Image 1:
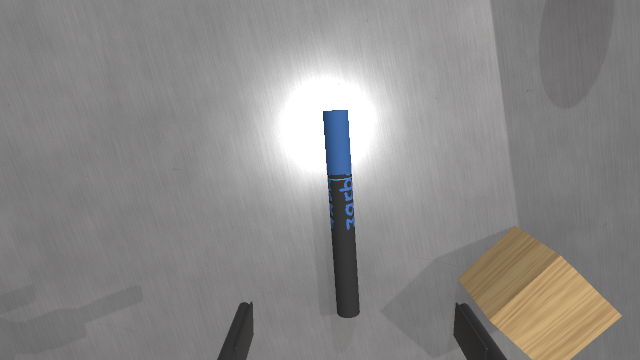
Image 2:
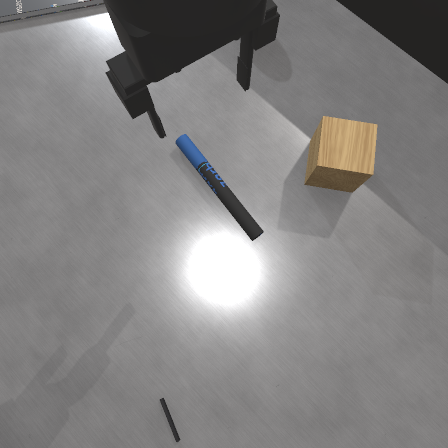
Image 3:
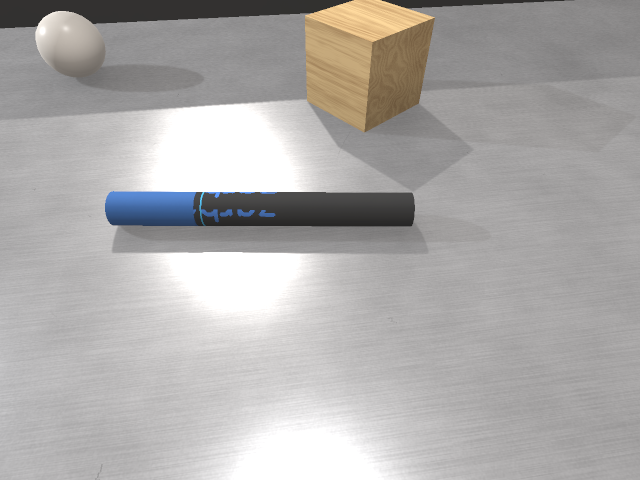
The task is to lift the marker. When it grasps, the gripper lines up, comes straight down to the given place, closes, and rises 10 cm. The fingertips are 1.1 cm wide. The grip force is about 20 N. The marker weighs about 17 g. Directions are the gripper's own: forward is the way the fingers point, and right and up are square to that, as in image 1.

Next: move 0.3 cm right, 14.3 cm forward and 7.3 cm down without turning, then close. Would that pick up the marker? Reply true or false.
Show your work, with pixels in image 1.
Open fingertips: (295, 302) and (384, 303)
Their height above the table: 0.6 cm
Way in: clear.
The fingers overlap it by 1.0 cm from their tips.
Width at the pads: 1.5 cm
Once gripped, the pads press on it head-on.
Weight: about 17 g
Center of mass: (342, 215), 6.6 cm horizontally from the middle of where it's gripped
The pads can hold that.
Answer: true
